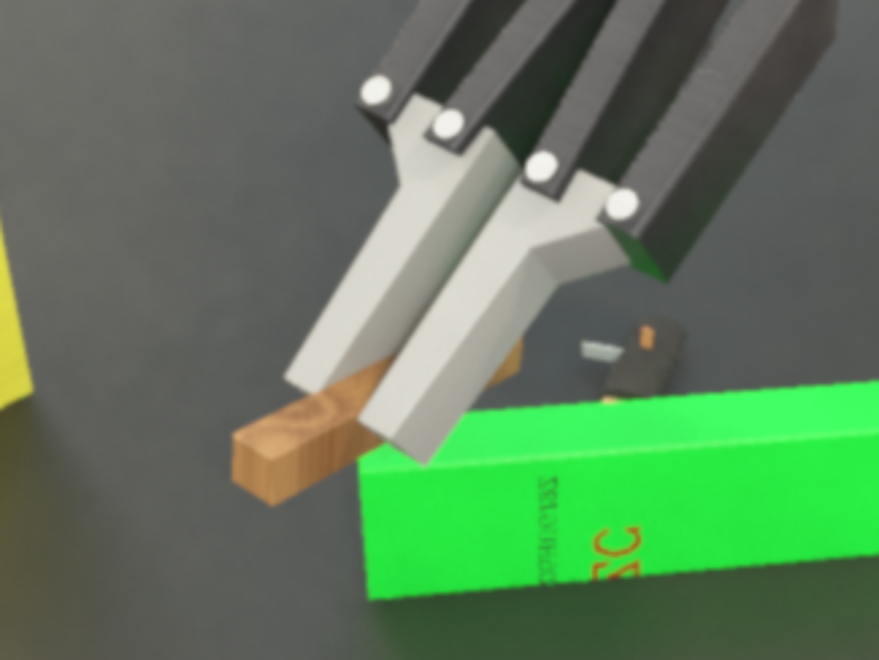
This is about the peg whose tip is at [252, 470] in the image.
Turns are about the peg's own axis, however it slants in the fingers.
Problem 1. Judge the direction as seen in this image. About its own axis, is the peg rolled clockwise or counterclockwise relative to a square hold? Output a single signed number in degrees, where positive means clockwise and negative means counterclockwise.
0
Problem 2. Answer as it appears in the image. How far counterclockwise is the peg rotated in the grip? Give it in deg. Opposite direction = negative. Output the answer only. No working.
0
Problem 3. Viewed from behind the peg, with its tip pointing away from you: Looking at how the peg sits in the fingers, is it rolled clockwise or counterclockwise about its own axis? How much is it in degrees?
0 degrees
